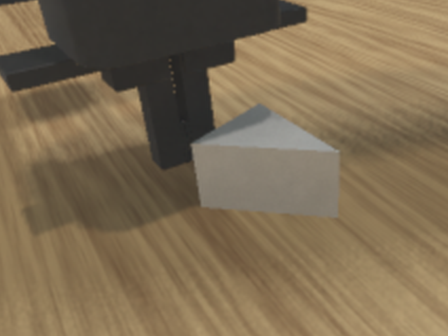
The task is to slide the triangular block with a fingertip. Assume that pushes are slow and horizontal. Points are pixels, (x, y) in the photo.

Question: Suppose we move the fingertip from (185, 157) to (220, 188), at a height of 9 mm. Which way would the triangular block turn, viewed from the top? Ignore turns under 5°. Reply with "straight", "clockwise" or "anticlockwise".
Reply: anticlockwise
